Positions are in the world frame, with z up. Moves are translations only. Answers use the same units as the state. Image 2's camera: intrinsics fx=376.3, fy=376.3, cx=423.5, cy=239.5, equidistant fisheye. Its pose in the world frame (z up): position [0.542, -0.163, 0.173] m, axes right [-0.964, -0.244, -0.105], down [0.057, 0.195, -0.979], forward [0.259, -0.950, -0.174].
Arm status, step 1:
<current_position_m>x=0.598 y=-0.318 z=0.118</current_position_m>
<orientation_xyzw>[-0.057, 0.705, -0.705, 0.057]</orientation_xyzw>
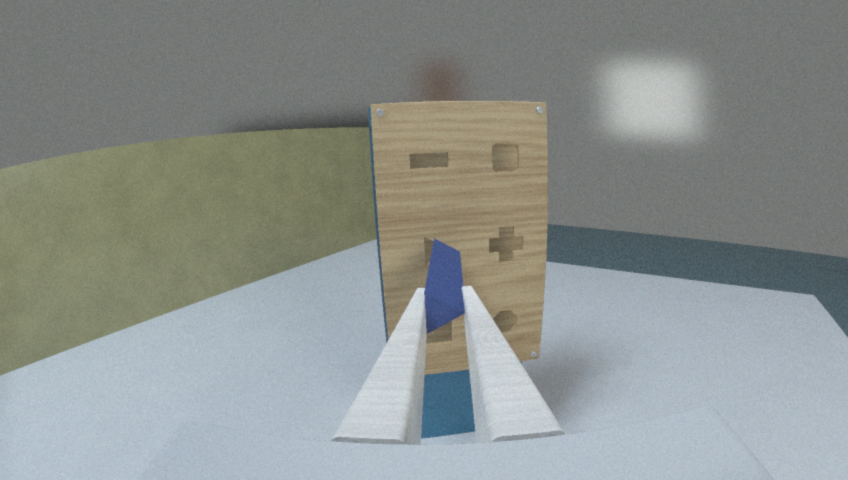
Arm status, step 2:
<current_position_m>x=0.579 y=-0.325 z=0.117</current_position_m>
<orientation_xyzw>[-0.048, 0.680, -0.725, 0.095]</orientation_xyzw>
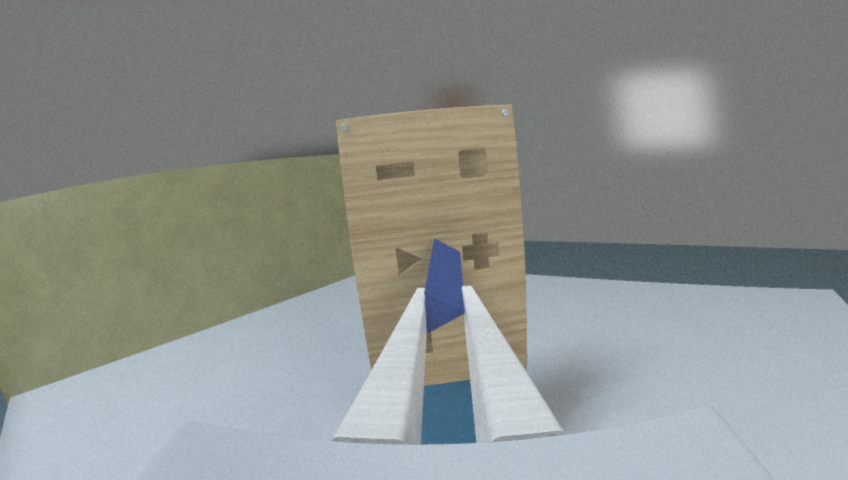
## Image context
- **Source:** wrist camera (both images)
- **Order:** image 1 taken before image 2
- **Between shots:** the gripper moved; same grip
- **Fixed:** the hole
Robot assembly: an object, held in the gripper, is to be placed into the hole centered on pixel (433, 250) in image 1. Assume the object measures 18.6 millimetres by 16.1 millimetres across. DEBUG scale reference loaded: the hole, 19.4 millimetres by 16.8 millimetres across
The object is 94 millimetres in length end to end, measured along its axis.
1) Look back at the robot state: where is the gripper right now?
x=0.579 y=-0.325 z=0.117
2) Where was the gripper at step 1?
x=0.598 y=-0.318 z=0.118
